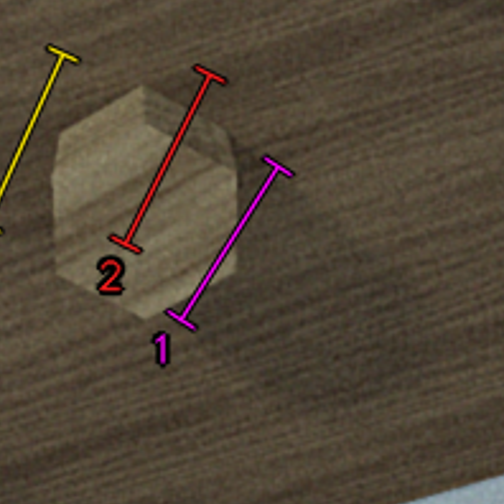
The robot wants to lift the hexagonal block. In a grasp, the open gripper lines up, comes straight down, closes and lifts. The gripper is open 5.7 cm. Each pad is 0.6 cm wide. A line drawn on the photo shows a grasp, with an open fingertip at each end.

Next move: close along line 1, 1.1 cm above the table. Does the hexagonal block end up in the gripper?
No
